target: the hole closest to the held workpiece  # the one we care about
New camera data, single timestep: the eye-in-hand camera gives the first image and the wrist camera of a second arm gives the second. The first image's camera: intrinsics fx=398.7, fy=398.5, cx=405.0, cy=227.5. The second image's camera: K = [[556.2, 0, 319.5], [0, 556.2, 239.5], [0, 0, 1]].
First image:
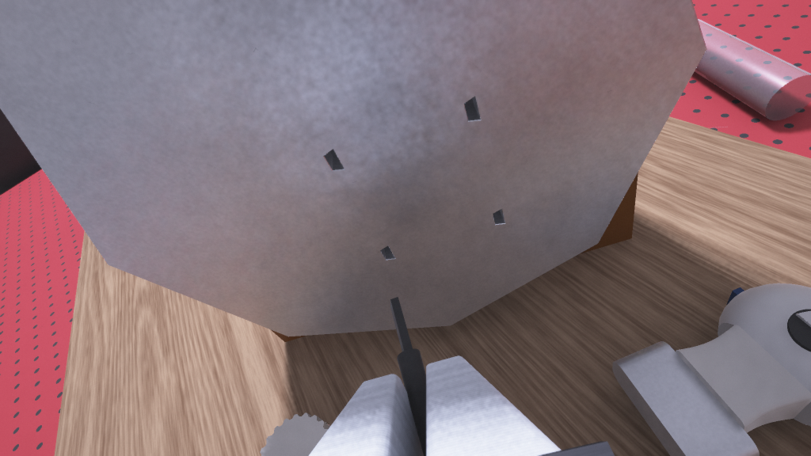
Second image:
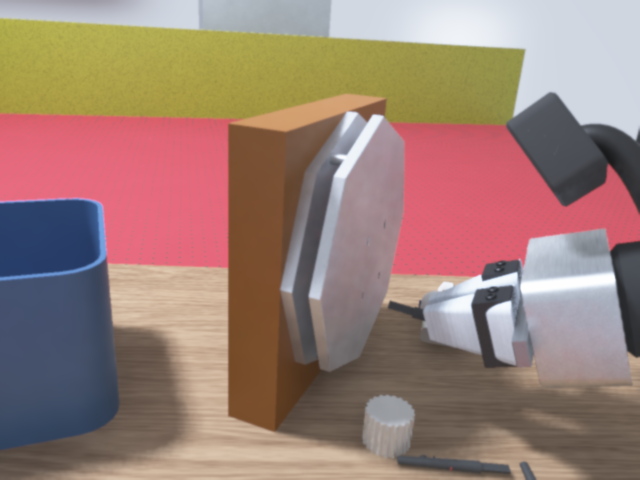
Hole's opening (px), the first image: (387, 253)
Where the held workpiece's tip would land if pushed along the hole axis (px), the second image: (362, 298)

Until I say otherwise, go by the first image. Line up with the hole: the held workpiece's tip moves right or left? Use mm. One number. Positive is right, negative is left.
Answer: -0.3
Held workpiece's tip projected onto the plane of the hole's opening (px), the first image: (388, 256)

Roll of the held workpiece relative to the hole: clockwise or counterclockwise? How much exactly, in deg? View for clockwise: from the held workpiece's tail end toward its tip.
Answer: Clockwise, 20°

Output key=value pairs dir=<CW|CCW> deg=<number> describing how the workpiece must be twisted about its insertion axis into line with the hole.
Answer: dir=CCW deg=20
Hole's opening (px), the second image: (362, 295)

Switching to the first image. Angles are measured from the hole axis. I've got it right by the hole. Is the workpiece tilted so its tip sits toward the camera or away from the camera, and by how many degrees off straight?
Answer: Tip toward the camera, 5°

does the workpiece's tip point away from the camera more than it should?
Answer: no
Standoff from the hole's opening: 14.0 mm

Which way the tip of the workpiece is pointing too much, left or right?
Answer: It points too much to the left.

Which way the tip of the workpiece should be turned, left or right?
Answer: It should be turned to the right.
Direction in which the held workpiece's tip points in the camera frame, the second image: [-0.94, -0.27, 0.20]
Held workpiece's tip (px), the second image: (388, 304)

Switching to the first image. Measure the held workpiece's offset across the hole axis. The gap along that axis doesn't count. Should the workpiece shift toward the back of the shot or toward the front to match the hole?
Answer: Toward the front

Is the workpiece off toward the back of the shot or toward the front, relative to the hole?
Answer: Toward the back
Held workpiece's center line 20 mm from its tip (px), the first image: (417, 389)
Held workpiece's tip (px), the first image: (394, 302)
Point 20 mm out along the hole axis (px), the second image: (400, 305)
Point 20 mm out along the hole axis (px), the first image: (394, 322)
